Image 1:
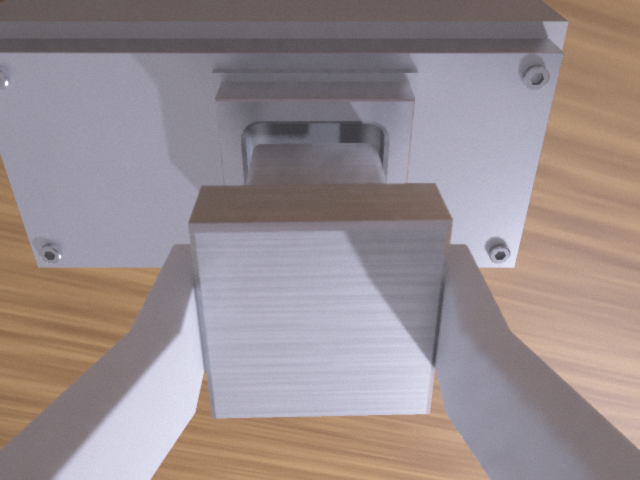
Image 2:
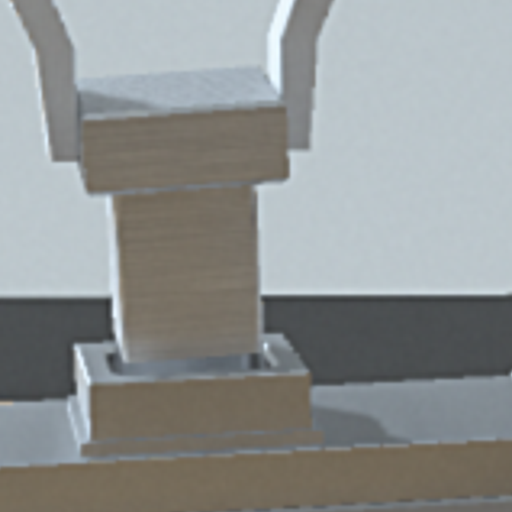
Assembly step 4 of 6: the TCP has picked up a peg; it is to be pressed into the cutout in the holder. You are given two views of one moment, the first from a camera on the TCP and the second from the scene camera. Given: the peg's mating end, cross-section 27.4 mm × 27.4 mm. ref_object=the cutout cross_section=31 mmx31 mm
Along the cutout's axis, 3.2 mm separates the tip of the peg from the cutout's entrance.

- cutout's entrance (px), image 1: (315, 187)
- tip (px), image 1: (315, 200)
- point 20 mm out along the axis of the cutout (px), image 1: (314, 235)
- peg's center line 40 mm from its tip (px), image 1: (319, 298)
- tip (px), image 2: (187, 339)
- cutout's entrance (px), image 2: (188, 356)
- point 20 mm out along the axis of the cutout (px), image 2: (185, 255)
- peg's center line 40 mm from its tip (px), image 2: (176, 138)
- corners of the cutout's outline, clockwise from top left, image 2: (105, 347), (256, 339), (276, 367), (116, 375)
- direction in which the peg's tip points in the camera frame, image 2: [0.06, 0.93, 0.36]
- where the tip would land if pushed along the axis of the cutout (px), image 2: (188, 355)
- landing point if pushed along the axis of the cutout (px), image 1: (315, 193)

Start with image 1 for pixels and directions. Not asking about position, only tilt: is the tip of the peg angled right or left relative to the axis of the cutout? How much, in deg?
left, 1°

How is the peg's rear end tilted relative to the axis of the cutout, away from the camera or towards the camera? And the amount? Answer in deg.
towards, 5°

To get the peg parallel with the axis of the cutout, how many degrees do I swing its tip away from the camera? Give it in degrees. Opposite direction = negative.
-5

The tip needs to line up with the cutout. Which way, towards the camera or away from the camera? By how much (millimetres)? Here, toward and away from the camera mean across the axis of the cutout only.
towards, 2 mm
